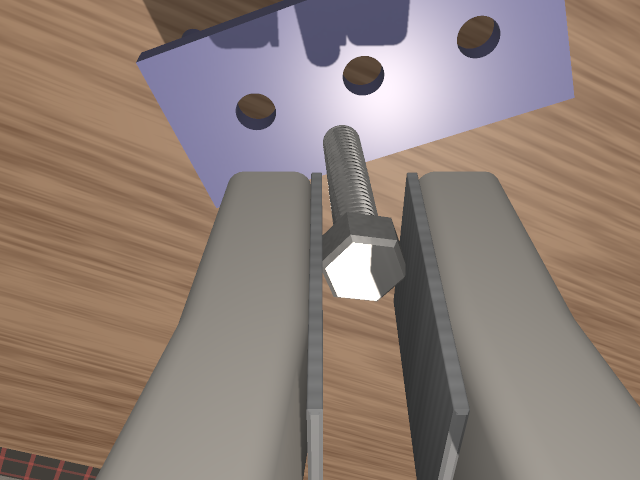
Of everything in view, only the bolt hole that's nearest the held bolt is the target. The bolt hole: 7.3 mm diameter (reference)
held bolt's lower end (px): (341, 141)
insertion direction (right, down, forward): [-0.02, -0.62, 0.79]
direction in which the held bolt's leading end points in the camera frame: [-0.06, -0.60, 0.80]
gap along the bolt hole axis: 17.2 mm
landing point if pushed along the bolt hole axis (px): (336, 93)

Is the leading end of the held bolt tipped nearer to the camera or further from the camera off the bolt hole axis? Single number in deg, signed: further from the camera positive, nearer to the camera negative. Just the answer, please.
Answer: 1

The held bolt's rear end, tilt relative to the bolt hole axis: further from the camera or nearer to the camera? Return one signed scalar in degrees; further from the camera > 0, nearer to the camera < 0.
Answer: -1

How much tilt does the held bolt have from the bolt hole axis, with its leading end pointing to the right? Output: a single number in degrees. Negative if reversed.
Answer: -2

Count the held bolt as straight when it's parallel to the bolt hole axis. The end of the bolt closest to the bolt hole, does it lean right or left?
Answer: It leans left.

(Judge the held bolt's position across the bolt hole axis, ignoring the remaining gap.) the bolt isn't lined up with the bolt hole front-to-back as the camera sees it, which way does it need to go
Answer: forward, toward the camera

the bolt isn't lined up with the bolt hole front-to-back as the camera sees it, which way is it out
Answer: back, away from the camera
